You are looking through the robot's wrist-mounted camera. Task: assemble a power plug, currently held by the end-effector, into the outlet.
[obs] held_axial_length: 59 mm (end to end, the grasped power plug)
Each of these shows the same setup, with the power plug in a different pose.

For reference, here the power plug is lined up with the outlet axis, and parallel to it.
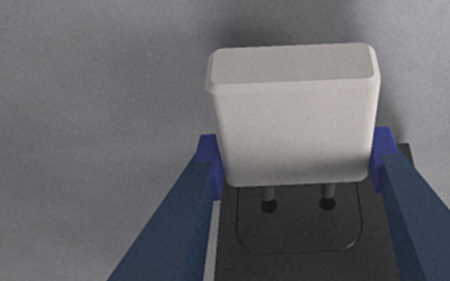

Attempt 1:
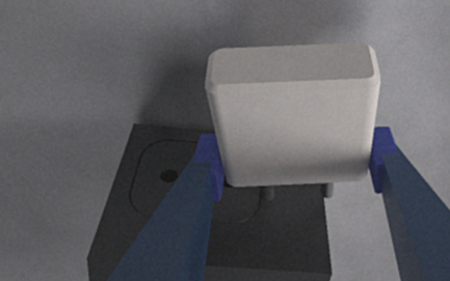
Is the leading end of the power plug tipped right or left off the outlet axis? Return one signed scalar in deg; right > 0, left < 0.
11
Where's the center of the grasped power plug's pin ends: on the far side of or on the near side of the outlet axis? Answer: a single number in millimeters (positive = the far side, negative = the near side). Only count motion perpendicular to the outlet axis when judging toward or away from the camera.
-2.1
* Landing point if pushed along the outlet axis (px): (296, 199)

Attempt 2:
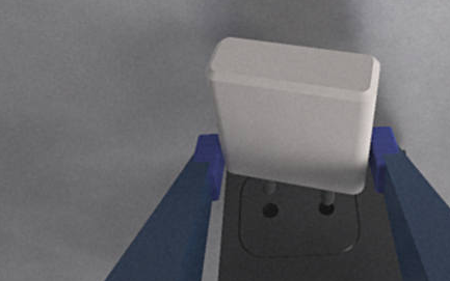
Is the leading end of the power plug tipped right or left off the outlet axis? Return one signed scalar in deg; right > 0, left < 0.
0
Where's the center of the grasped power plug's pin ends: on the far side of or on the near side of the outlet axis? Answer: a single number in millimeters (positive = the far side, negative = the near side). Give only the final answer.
-2.1
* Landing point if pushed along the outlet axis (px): (298, 214)

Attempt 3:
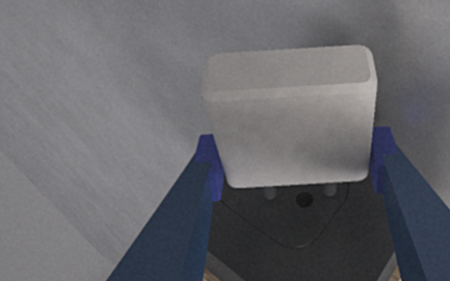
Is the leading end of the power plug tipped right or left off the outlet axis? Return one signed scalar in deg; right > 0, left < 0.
0
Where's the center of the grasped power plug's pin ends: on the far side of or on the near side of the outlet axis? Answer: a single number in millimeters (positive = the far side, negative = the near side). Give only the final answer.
-4.8
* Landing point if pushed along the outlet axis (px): (300, 195)

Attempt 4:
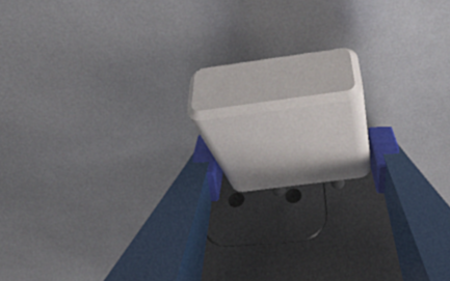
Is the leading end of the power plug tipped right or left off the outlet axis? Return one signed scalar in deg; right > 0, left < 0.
6
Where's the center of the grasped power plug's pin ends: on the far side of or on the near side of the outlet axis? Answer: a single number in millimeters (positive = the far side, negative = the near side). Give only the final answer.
-2.6
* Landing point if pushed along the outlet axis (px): (309, 196)

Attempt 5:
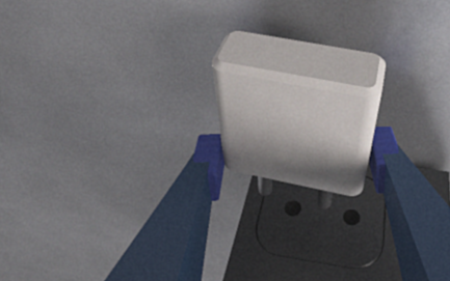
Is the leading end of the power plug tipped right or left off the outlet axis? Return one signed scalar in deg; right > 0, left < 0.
-3
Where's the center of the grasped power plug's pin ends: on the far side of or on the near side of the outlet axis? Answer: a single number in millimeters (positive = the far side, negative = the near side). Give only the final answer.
2.0
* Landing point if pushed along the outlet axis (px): (294, 207)

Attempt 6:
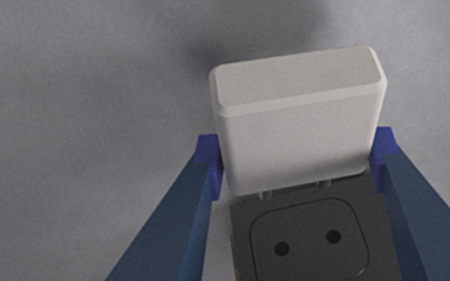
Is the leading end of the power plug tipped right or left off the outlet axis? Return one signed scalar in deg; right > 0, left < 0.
-3
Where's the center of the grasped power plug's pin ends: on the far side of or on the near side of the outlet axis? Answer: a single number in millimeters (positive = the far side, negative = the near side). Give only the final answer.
2.1
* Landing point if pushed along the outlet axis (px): (298, 237)

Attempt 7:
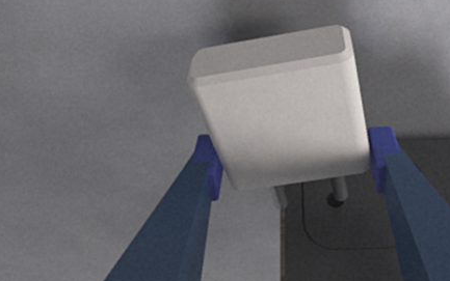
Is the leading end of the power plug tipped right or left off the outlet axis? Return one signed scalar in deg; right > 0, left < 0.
11
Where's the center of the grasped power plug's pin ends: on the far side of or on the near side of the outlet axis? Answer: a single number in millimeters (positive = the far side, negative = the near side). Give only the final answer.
-4.1
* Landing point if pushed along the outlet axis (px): (311, 205)
